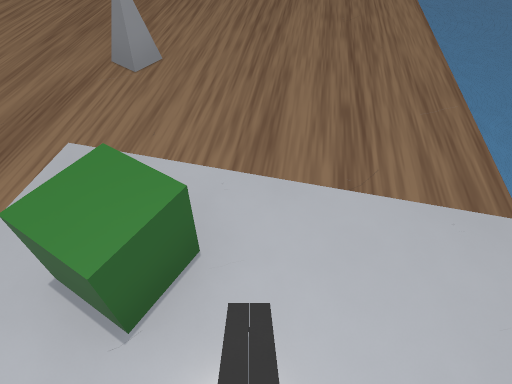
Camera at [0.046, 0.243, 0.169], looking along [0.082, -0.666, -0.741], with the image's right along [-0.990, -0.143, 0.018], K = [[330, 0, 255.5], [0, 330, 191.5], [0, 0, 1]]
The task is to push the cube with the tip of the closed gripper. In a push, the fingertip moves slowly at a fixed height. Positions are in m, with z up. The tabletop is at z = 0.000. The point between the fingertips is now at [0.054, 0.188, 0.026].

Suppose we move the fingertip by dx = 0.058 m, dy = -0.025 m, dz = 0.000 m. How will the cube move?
It slides along with almost no turn.

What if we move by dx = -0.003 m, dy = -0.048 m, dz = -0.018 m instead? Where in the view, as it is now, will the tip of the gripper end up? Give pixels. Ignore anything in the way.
[267, 248]

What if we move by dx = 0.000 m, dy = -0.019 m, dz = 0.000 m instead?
[255, 278]

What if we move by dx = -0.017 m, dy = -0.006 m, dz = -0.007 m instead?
[287, 317]
